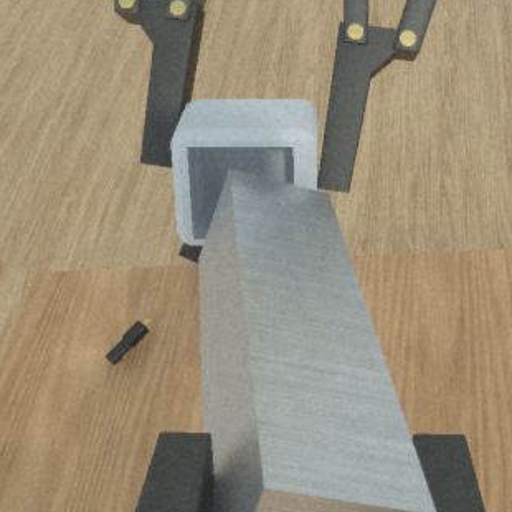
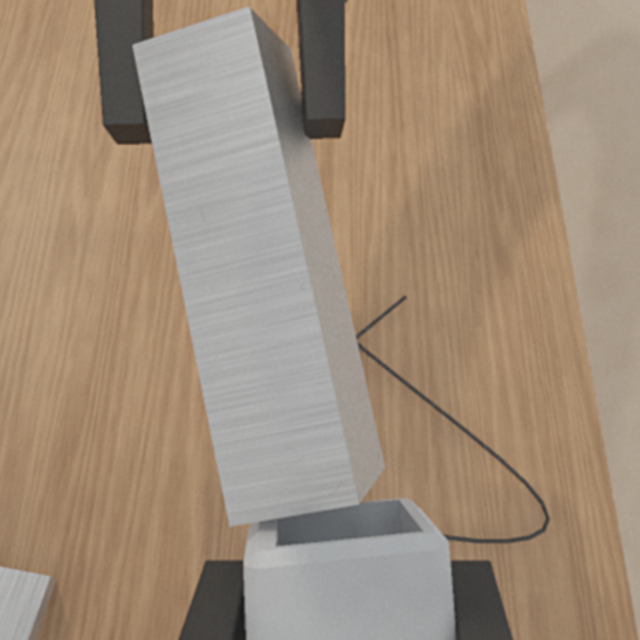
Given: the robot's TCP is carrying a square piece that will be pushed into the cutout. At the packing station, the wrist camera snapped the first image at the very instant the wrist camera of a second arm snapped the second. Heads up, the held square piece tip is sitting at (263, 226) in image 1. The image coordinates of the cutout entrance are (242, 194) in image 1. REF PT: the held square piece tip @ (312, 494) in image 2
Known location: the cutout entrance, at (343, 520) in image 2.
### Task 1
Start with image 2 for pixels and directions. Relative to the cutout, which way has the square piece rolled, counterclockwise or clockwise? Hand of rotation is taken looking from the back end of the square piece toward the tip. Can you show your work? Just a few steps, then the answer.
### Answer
Across its tip, its midline runs from (254, 505) to (373, 483)
Matched to the cutout, that would run from (250, 511) to (374, 478)
So it's rolled about 20° clockwise
Answer: clockwise
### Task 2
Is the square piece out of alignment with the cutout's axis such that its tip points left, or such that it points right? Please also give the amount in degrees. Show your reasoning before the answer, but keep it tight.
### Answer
Tip at (312, 494)
50 mm back along its center line: (266, 276)
If it were straight, that would be at (300, 272)
The difference has a component of 34.6 px left
At about 4.35 px/mm, that's 34.6 / 4.35 = 8.0 mm
Its back end leans asin(8.0 / 50) = 9° that way, so its tip points right
Answer: right, 9 degrees
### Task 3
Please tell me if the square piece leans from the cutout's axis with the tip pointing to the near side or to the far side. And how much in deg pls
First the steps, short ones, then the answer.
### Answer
If it were straight, the square piece would be seen about 78° from end-on
It's seen about 77° from end-on
Its back end leans 78 - 77 = 1° to the near side, so its tip points to the far side
Answer: far side, 1 degree
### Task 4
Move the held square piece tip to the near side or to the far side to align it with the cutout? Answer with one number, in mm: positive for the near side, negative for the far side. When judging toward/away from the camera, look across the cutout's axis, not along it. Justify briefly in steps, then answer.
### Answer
Image 2: tip at (312, 494), cutout at (343, 520)
Image 1: tip at (263, 226), cutout at (242, 194)
Let g be the gap along the axis, d the offset away from image 2's camera, and s the offset to the right in image 2
s ≈ -6.4 mm
In image 2 it looks 5.9 mm out along the axis: 0.97 g + 0.24 d = 5.9
In image 1 it looks 7.4 mm out along the axis: 0.49 g + 0.86 d + 0.14 s = 7.4
Solving: g = 4.3 mm, d = 7.2 mm
Answer: 7.2
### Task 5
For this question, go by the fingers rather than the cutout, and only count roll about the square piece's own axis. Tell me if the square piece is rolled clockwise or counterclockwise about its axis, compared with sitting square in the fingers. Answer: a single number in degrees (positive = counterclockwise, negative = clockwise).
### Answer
-20
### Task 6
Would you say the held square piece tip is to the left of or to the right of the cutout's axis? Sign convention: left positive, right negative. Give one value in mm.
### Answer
6.4
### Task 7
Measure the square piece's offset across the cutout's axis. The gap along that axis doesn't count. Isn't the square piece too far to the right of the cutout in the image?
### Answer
No
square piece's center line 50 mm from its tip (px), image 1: (283, 342)
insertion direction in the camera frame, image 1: [0.02, -0.34, 0.94]
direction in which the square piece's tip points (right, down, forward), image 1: [-0.14, -0.33, 0.93]
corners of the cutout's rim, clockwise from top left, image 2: (276, 511), (399, 499), (423, 531), (275, 546)
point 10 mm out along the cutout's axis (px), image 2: (341, 472)
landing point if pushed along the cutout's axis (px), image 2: (314, 514)
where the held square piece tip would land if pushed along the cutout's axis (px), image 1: (264, 218)
